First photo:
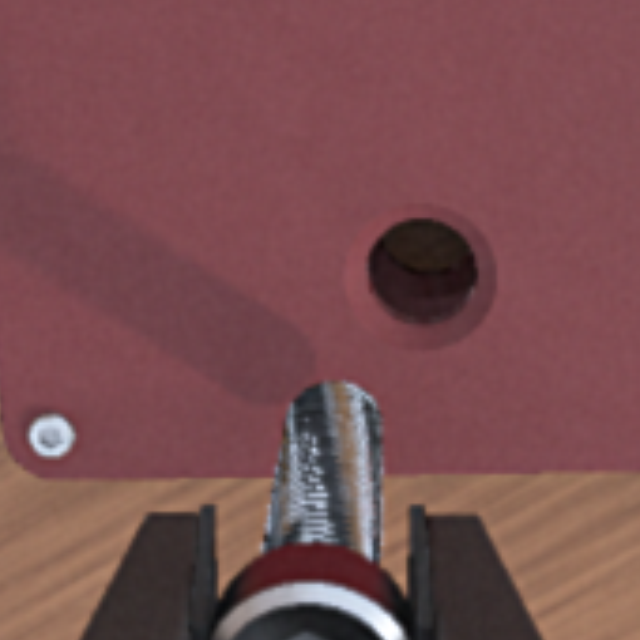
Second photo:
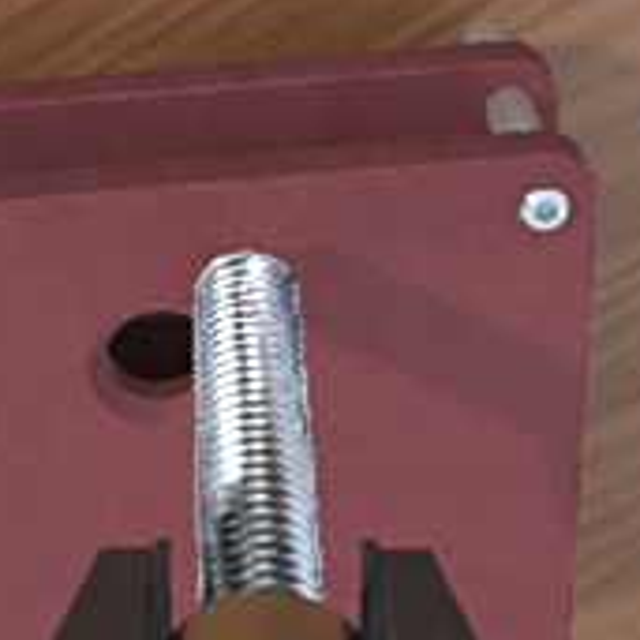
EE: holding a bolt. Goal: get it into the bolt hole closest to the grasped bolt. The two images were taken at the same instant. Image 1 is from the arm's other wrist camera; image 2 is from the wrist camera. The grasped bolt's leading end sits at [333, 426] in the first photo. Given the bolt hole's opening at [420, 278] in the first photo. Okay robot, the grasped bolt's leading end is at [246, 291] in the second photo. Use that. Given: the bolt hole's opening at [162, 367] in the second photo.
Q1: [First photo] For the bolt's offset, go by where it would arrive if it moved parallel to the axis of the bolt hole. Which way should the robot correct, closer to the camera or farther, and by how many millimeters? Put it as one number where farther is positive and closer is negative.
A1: -15 mm

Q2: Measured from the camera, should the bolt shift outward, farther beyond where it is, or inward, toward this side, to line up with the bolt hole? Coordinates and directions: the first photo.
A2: Inward

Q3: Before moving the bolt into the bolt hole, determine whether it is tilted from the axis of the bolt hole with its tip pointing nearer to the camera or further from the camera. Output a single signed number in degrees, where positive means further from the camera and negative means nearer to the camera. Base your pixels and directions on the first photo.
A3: 1

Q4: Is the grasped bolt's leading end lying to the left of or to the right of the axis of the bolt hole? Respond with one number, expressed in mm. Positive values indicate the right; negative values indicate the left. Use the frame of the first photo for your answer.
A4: -6

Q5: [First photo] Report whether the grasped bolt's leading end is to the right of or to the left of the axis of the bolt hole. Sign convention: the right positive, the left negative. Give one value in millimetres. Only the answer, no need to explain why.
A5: -6
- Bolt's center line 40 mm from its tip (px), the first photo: [317, 591]
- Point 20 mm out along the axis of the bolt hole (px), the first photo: [412, 337]
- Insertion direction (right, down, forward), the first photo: [0.07, -0.30, 0.95]
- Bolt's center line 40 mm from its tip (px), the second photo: [260, 587]
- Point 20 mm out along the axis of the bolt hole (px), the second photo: [171, 496]
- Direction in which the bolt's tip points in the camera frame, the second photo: [-0.05, -0.62, 0.78]
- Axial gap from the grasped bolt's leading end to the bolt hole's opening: 7 mm
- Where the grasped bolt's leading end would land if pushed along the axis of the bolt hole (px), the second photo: [241, 252]
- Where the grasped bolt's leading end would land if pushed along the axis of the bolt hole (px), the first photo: [338, 404]

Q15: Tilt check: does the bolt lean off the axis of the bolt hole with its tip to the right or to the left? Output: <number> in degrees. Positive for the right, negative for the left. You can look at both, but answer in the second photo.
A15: 3

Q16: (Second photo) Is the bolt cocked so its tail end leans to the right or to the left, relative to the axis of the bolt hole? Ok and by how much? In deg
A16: Left, 3°
